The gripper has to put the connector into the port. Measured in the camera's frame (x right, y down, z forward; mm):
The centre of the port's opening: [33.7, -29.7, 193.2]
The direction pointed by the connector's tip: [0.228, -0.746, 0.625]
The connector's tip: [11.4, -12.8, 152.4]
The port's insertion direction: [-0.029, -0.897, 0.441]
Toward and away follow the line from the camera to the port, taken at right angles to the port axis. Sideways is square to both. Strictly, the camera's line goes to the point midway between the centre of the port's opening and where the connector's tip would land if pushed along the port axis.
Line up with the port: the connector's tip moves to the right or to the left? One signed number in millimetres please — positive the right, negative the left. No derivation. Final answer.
18
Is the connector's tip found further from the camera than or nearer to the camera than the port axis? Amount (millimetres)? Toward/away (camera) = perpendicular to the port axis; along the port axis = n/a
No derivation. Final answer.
nearer, 33 mm
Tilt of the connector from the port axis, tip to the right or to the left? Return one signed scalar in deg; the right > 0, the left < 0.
12
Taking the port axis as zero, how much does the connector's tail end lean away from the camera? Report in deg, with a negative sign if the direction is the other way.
-16
